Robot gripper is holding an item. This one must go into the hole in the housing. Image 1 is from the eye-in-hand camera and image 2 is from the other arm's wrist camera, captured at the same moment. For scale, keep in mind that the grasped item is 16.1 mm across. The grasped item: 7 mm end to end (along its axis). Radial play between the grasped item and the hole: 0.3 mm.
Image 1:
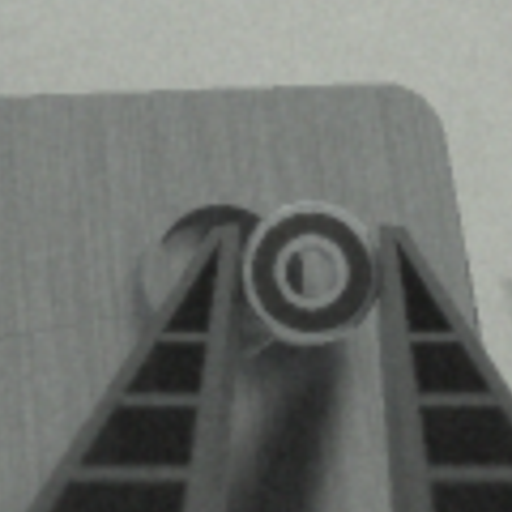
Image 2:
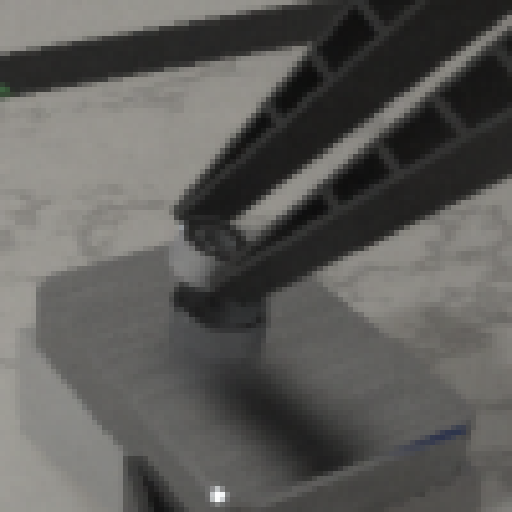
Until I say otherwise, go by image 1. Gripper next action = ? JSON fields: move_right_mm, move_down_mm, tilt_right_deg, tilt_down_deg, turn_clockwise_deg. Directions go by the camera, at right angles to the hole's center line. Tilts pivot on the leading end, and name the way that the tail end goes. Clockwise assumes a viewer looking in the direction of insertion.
{"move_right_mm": -9.3, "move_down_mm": -0.6, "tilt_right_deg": 8, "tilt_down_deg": -13, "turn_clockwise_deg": 0}
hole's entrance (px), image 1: [224, 271]
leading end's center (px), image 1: [305, 275]
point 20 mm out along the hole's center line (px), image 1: [260, 219]
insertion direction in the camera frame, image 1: [-0.24, 0.38, 0.89]
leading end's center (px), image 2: [204, 267]
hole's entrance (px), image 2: [220, 302]
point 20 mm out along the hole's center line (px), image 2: [232, 215]
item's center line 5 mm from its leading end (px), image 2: [213, 248]
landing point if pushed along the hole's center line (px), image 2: [203, 277]
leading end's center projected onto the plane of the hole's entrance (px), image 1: [300, 281]
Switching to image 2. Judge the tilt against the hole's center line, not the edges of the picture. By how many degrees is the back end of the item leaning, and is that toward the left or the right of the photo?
15°, toward the right.
